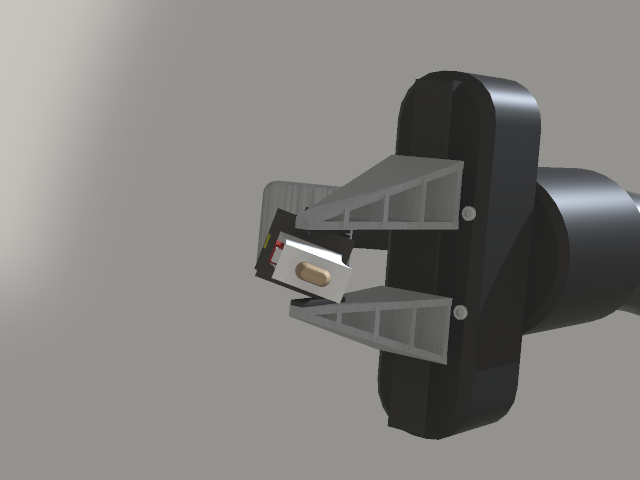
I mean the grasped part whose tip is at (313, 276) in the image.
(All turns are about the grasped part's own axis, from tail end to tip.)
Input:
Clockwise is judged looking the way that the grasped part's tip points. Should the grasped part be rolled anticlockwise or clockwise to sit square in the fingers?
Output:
clockwise
